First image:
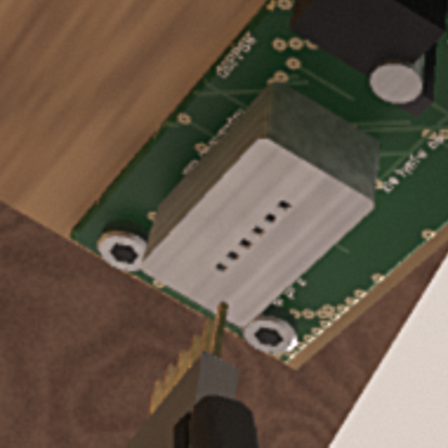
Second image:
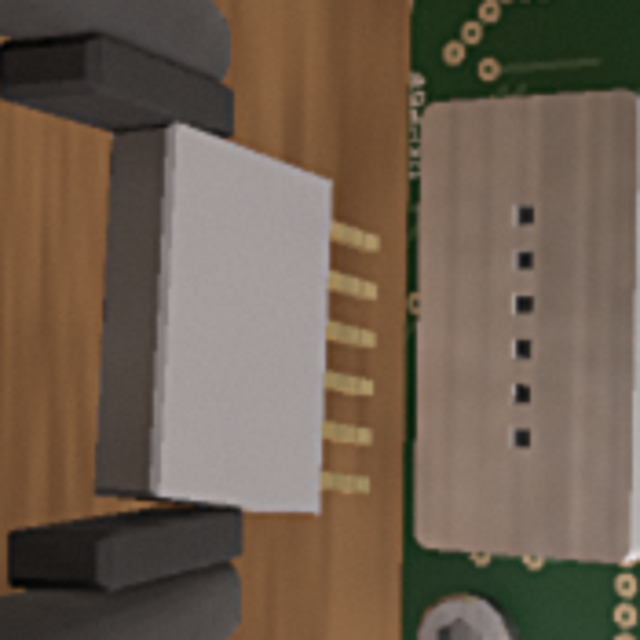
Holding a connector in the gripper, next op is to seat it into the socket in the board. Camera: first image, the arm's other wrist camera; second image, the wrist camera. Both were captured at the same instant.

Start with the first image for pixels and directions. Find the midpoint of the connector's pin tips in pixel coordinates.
(191, 344)
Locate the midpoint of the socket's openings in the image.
(251, 237)
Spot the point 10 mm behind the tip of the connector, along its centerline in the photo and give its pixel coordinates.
(172, 440)
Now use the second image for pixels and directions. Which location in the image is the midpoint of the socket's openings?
(522, 326)
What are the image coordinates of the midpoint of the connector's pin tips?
(367, 364)
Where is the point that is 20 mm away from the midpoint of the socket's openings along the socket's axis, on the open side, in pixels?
(344, 320)
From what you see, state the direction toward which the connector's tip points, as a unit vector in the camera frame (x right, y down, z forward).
[0.55, 0.10, 0.83]
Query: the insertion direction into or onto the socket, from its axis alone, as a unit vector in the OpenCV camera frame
[0.55, -0.01, 0.83]
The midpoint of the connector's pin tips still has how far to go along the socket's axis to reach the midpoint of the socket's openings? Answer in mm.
12.8 mm
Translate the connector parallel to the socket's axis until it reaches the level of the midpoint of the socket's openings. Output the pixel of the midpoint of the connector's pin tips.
(476, 364)
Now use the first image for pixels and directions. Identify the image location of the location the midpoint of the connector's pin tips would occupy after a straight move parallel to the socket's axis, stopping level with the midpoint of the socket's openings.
(217, 234)
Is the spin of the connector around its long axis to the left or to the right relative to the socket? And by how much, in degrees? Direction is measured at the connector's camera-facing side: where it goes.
left, 2°
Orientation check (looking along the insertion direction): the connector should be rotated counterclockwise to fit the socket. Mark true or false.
False
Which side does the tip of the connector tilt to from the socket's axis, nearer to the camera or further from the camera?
further
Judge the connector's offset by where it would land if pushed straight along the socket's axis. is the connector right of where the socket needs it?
no
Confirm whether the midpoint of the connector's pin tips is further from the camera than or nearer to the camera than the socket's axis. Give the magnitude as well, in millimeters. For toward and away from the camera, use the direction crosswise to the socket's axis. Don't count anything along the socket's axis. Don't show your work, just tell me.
further, 1.0 mm
